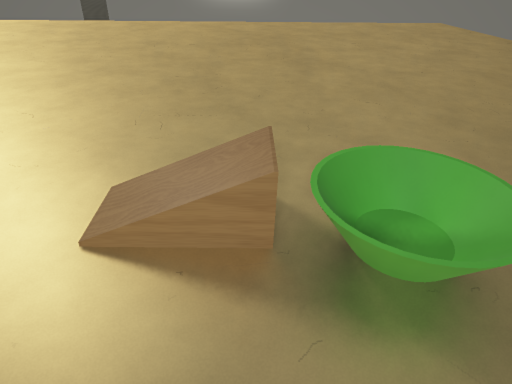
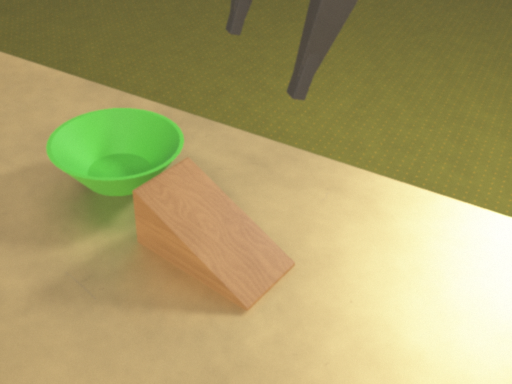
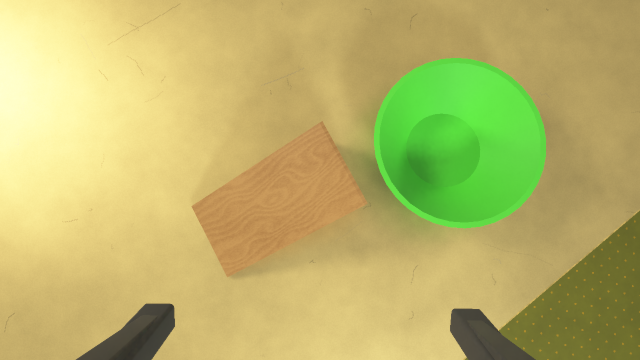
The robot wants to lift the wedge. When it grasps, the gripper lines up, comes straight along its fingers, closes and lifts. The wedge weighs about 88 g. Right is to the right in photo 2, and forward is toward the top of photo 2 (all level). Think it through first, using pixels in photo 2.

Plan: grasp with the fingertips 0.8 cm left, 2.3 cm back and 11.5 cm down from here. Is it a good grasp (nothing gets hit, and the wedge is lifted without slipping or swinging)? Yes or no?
Open fingertips: [219, 185] and [265, 260]
Their height above the table: 1.8 cm
Way in: clear.
The fingers overlap it by 0.8 cm from their tips.
They meet a corner or a slope.
That's too steep for friction to hold.
Answer: No
